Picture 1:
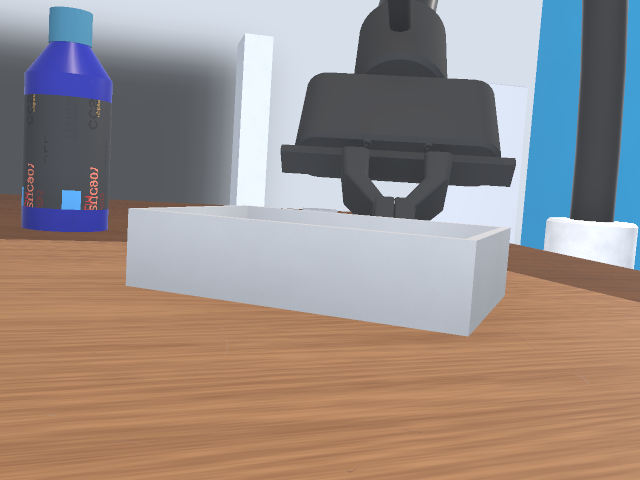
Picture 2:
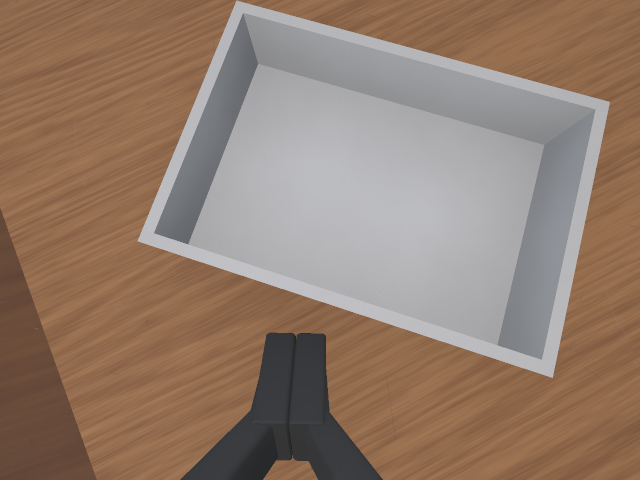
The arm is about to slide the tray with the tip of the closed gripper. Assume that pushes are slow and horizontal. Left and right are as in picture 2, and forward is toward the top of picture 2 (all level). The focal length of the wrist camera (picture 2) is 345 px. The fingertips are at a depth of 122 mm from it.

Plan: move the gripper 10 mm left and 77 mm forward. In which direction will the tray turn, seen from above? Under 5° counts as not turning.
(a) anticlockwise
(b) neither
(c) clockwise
c

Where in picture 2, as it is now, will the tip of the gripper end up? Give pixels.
(275, 149)

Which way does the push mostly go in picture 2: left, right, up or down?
up

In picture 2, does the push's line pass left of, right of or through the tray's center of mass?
Left of it
